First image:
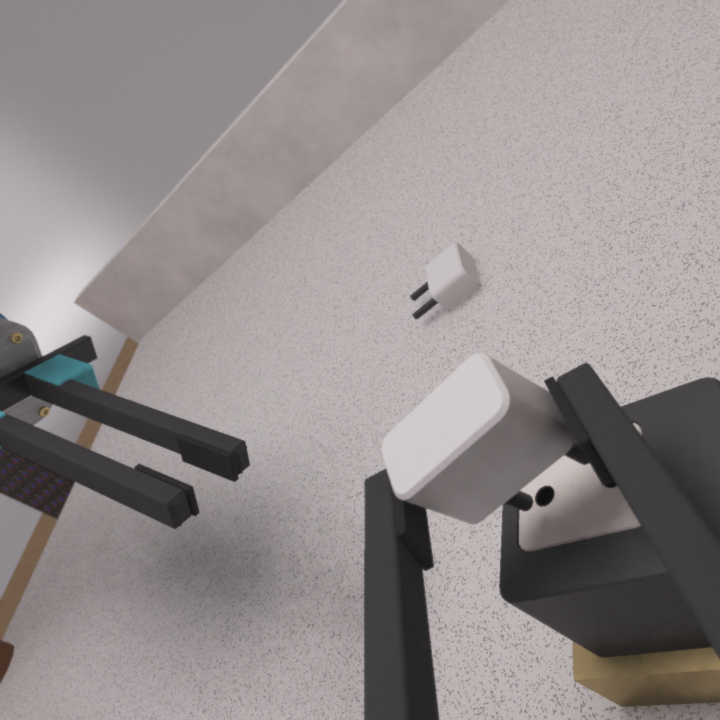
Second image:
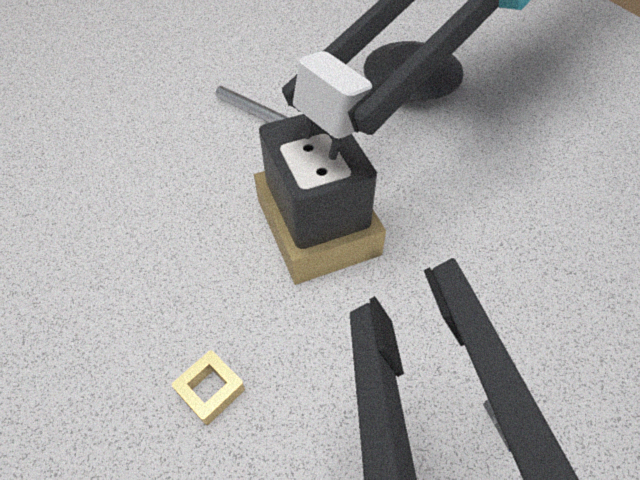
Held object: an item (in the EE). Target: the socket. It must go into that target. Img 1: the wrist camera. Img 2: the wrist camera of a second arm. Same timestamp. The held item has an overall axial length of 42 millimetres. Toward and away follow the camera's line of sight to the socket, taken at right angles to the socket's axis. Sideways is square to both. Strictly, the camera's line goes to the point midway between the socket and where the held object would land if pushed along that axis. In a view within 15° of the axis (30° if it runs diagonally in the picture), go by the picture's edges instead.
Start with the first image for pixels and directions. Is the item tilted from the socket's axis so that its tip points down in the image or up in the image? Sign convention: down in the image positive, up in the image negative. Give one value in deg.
-8

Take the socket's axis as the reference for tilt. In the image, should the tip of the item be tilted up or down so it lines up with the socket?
down
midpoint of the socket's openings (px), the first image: (577,486)
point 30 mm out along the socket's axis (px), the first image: (502,427)
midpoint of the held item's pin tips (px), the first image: (556,480)
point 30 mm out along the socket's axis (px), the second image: (313,112)
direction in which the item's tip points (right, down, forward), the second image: [-0.18, 0.65, 0.74]
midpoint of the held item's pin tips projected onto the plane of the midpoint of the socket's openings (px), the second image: (319,159)

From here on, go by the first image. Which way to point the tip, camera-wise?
Toward the camera.

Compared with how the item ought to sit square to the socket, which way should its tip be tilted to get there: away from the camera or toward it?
Toward it
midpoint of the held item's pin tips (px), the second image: (319,147)
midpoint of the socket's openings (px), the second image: (314,159)
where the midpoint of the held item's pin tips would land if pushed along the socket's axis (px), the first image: (575,495)

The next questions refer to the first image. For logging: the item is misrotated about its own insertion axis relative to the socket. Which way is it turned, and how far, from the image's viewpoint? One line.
counterclockwise 22 degrees

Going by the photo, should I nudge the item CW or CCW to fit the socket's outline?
Nudge it 22° CW.
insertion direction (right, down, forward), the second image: [0.01, 0.60, 0.80]
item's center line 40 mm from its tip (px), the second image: (334,75)

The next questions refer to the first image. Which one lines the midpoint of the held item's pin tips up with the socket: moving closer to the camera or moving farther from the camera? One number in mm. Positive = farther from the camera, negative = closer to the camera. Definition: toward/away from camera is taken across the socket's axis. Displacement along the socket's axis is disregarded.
+1.2

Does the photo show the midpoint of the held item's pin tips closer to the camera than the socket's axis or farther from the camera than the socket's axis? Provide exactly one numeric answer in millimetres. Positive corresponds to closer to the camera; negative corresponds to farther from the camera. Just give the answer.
+1.2
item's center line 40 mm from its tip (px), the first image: (445,428)

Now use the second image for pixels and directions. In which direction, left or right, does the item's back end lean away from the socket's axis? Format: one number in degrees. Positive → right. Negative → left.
+11

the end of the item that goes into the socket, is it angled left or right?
left

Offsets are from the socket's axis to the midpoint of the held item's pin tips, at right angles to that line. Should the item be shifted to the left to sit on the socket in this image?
Yes

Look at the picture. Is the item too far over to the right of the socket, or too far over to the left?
right
